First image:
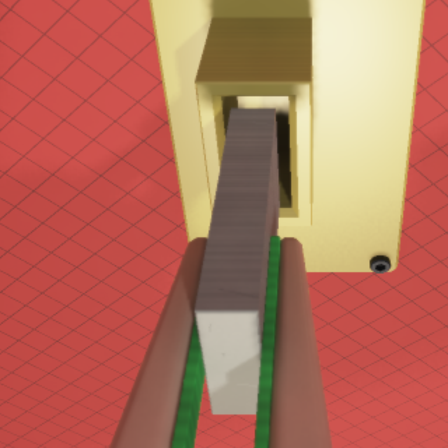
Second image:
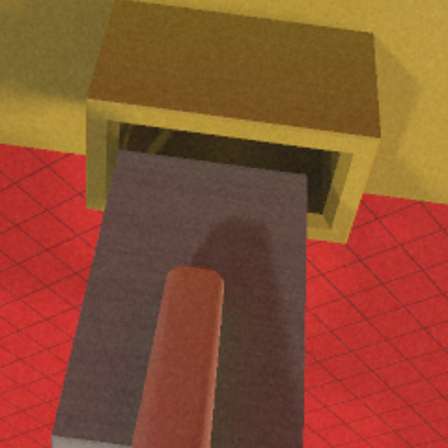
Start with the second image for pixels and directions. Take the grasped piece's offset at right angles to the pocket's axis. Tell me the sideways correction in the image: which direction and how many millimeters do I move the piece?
Right, 1.9 mm
